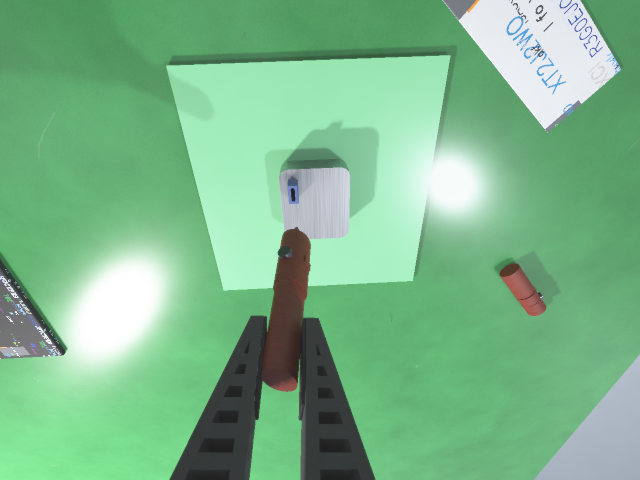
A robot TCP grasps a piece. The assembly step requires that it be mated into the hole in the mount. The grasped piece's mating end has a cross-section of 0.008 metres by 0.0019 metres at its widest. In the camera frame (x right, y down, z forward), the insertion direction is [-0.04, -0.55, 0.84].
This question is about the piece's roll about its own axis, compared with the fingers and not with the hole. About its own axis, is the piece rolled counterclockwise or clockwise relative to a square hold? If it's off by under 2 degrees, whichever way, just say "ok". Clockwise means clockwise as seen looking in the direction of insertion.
Counterclockwise

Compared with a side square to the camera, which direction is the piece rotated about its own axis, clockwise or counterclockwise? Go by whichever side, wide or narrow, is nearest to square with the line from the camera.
Counterclockwise

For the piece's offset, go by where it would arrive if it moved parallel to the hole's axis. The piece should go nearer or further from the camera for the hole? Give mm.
Further, 6.5 mm.

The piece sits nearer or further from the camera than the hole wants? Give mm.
Nearer, 6.5 mm.

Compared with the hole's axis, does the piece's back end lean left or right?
Left

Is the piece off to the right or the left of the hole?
It's off to the right.

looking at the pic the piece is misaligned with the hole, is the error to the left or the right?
to the right

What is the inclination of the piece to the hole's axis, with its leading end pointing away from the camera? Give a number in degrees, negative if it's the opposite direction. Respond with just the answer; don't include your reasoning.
-10

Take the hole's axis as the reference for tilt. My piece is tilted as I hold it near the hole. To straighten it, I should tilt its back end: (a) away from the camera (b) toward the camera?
b

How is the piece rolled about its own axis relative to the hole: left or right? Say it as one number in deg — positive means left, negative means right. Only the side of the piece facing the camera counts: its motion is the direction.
+17

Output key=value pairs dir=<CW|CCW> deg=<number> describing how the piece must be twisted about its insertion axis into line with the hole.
dir=CW deg=17

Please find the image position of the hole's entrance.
[293, 194]

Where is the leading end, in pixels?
[298, 229]

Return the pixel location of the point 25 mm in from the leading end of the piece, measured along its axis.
[292, 273]

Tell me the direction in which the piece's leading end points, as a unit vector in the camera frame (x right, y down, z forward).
[0.03, -0.68, 0.73]

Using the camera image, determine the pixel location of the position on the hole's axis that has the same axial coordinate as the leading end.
[290, 242]

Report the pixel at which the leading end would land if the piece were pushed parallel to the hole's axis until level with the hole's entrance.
[299, 184]

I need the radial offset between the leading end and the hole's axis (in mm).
7.2
